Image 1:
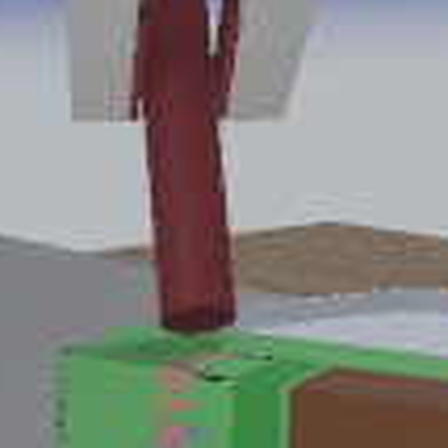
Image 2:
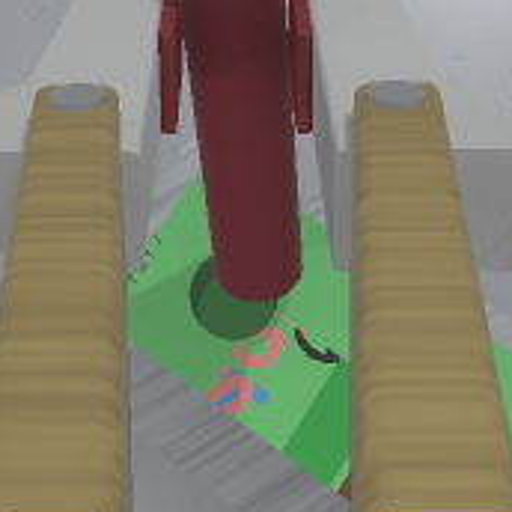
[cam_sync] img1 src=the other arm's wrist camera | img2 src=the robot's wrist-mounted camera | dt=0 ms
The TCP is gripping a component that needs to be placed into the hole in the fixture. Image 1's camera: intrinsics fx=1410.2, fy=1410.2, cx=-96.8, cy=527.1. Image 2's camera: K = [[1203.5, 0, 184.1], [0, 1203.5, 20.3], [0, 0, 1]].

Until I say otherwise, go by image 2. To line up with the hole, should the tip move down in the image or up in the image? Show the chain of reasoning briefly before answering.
Tip at (258, 266), hole at (233, 294)
Gap along the axis ≈ 3.3 mm
Pushed straight in, it lands at (258, 269)
Its miss has a component of 25.0 px up in the image
Scale that way ≈ 7.62 px/mm
Offset = 25.0 / 7.62 = 3.3 mm
Final answer: Down
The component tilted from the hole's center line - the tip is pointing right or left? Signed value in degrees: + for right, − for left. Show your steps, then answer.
Tip at (258, 266)
30 mm back along its center line: (242, 99)
If it were straight, that would be at (259, 235)
The difference has a component of 14.6 px left
At about 8.97 px/mm, that's 14.6 / 8.97 = 1.6 mm
Its tail end leans asin(1.6 / 30) = 3° that way, so its tip points right
Final answer: +3
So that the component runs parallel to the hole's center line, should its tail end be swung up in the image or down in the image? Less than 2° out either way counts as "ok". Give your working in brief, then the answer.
Tip at (258, 266)
30 mm back along its center line: (242, 99)
If it were straight, that would be at (259, 235)
The difference has a component of 144.6 px up in the image
At about 8.85 px/mm, that's 144.6 / 8.85 = 16.3 mm
Its tail end leans asin(16.3 / 30) = 33° that way, so its tip points down in the image
Final answer: Down
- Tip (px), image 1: (198, 320)
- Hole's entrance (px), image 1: (177, 346)
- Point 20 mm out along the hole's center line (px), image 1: (182, 212)
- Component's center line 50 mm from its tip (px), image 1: (173, 28)
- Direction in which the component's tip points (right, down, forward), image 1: [0.03, 0.97, -0.23]
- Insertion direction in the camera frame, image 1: [0.03, 0.94, 0.34]
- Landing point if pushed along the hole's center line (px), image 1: (197, 341)
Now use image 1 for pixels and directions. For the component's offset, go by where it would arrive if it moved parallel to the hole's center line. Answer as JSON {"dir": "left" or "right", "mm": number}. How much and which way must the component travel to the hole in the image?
{"dir": "left", "mm": 3.0}
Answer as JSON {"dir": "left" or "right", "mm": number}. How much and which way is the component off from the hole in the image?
{"dir": "right", "mm": 3.0}
